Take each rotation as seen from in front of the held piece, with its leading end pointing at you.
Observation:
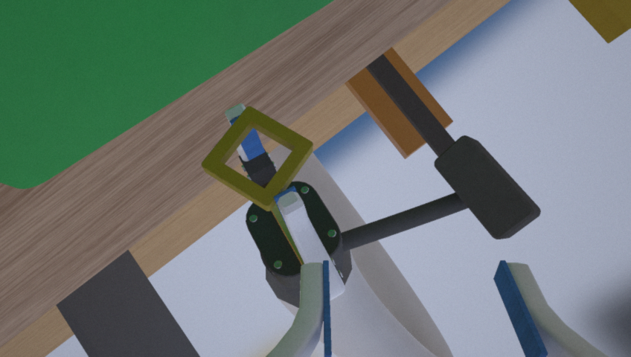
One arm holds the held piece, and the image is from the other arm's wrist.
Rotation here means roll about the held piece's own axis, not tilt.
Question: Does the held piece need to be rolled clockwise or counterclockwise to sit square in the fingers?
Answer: clockwise
